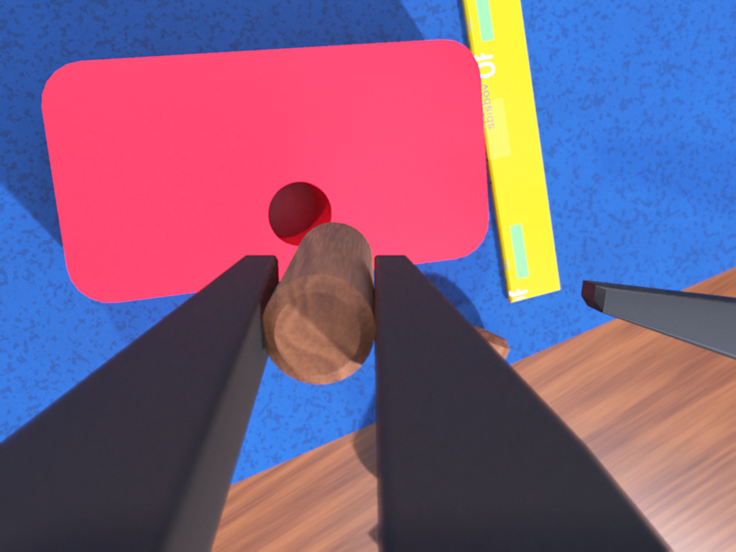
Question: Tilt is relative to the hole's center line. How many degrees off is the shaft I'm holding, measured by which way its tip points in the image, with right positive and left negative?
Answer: 14.9°
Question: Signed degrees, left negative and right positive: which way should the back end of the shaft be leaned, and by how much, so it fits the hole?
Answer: +14.9°
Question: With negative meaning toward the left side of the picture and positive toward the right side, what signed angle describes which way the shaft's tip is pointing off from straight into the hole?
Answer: +14.9°
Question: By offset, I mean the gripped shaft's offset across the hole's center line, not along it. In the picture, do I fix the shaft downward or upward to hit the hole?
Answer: Fix it upward in the picture.
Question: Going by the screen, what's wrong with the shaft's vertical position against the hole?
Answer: It's low
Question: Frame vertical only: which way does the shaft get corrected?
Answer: Toward the top
